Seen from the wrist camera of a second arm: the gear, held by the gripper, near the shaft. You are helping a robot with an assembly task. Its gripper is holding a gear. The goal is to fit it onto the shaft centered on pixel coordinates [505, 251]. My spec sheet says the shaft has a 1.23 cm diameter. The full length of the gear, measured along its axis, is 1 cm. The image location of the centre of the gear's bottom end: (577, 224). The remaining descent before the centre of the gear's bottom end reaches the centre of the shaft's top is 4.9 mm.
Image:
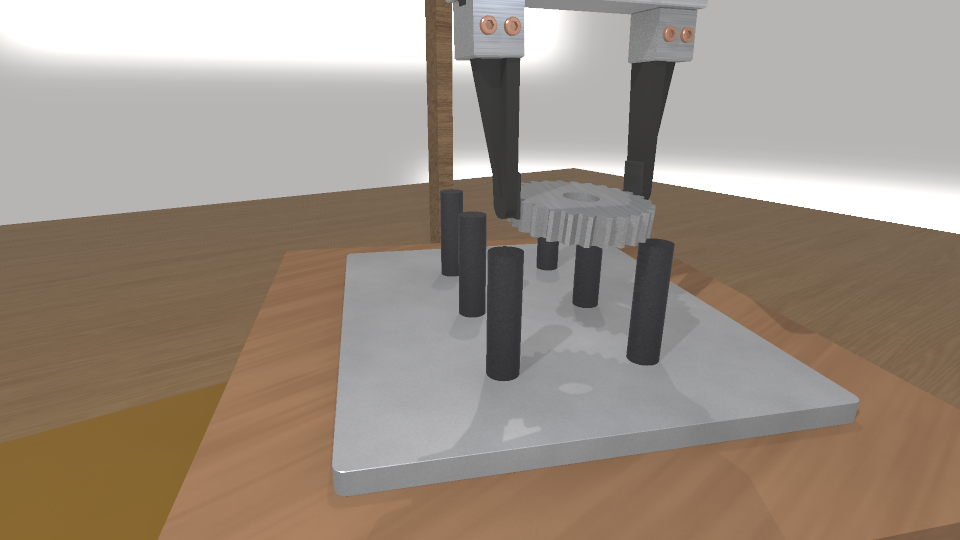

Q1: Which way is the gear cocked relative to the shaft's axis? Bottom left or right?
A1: Left
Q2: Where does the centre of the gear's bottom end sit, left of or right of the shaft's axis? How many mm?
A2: Right, 24 mm
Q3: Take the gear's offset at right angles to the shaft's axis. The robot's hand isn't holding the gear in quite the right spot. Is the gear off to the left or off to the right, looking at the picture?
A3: It's off to the right.
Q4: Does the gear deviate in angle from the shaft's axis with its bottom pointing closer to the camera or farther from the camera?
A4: Farther
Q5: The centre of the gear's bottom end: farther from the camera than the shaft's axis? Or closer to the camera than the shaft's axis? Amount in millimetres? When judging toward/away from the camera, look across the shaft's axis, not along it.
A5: Farther, 22 mm
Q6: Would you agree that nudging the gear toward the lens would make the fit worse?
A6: No
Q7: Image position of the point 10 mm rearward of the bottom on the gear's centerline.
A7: (581, 197)
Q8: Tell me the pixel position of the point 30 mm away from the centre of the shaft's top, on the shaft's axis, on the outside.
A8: (508, 161)
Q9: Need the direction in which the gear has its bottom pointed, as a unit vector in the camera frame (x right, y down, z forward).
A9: [-0.07, 0.92, 0.38]
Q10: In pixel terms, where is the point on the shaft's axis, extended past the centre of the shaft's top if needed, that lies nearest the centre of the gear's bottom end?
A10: (506, 237)
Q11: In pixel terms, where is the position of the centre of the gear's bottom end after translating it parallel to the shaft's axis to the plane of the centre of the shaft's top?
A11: (576, 237)
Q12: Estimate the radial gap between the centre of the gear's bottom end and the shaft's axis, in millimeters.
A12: 33 mm
